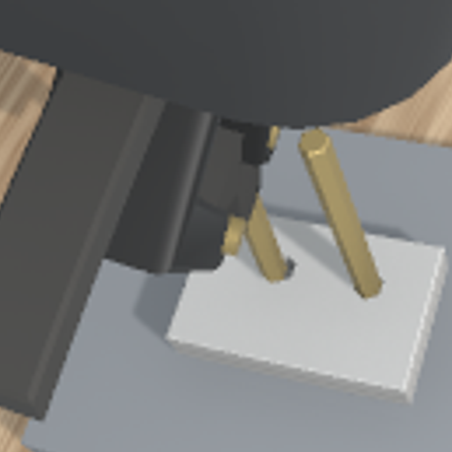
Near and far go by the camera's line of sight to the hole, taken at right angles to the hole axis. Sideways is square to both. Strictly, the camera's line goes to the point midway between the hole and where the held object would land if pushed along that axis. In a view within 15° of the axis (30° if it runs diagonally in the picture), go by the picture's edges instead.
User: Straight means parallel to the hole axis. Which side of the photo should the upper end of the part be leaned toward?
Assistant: The left.

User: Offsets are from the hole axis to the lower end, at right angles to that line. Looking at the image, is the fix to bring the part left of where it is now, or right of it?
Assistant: The fix is to bring it right.

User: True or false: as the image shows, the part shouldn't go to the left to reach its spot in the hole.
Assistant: True

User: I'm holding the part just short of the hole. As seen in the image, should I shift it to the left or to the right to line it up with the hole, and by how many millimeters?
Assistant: To the right, 1 mm
